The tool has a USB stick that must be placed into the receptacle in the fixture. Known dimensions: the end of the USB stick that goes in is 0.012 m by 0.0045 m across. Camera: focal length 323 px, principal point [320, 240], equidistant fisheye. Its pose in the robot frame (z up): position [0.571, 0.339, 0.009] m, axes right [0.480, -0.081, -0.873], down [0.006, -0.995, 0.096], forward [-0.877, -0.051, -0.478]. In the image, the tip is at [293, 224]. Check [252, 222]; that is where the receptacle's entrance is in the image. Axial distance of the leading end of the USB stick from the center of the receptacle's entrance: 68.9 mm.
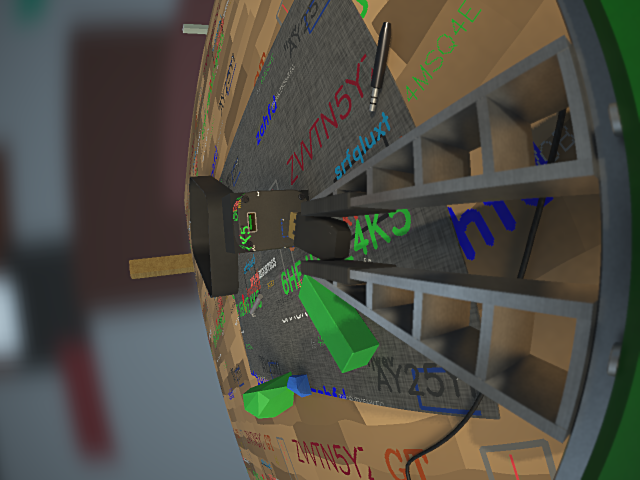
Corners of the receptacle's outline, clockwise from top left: [248, 213], [254, 212], [256, 230], [249, 231]
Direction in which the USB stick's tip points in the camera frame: [-0.49, -0.21, 0.85]
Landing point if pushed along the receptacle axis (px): [251, 228]
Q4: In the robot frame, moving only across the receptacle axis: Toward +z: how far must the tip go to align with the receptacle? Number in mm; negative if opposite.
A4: -1
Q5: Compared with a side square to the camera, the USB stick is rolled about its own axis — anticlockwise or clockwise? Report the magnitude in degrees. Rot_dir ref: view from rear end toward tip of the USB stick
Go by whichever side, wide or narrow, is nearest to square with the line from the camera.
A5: 19° anticlockwise
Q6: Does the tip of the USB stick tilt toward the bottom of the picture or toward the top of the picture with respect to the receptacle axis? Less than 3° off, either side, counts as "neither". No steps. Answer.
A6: Up
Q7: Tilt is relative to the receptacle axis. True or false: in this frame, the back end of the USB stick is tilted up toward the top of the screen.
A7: False
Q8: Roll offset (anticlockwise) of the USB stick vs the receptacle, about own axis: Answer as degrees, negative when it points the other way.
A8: -5
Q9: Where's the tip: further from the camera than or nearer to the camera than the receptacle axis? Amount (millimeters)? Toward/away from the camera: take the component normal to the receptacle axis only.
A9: 1 mm nearer
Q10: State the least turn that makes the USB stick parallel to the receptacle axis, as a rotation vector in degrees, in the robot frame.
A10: [0, 0, 12]
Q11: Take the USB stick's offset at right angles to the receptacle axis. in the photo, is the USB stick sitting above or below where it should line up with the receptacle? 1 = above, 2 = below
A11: 2
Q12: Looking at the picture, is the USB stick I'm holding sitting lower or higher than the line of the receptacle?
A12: lower
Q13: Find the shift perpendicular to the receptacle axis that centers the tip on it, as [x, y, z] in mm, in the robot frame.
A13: [0.0, 4.2, -0.5]
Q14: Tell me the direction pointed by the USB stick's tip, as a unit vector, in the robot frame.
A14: [-0.98, 0.20, 0.00]
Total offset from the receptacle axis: 4 mm
